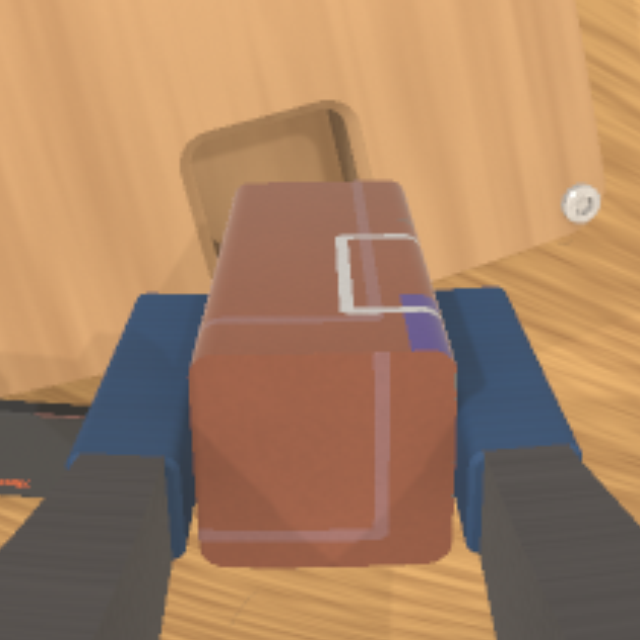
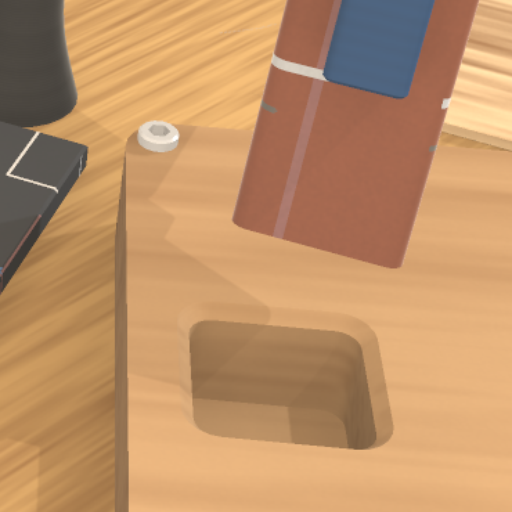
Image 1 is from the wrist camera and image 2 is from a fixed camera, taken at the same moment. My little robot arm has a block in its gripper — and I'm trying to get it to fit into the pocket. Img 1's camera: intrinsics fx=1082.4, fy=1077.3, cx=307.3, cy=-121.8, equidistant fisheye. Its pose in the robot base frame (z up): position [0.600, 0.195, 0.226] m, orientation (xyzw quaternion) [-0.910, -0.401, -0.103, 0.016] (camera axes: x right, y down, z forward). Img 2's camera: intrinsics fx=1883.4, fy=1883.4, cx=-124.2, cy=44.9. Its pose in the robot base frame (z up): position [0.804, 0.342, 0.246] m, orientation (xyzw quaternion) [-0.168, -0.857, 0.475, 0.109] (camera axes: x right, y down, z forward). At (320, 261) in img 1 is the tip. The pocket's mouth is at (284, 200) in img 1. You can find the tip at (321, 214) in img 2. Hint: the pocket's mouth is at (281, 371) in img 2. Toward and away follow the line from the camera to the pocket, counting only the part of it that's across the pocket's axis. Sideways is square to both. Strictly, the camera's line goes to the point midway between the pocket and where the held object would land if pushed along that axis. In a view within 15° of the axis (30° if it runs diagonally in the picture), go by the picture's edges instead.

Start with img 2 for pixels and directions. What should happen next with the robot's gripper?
Tilt the block's back end 4° left and 12° to the near side, pivoting on its tip. Roll it 12° counterclockwise, as seen from its back end. Shift the block 1.5 mm left. Then push it straight in.
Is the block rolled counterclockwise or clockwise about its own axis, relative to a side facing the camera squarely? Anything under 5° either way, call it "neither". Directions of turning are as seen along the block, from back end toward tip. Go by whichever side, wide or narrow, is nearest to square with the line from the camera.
neither
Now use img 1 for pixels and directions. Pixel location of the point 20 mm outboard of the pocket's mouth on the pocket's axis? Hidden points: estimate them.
(309, 247)
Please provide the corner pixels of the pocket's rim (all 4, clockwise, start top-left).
(187, 149), (343, 106), (376, 247), (226, 290)
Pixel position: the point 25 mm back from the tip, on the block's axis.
(322, 334)
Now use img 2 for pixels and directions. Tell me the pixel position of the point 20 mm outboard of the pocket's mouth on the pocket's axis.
(301, 262)
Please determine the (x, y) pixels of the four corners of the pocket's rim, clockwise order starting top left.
(189, 307), (361, 322), (381, 442), (195, 424)
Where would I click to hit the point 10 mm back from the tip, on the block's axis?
(339, 148)
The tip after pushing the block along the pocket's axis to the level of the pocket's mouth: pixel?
(292, 373)
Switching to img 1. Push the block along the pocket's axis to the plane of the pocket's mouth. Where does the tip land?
(282, 192)
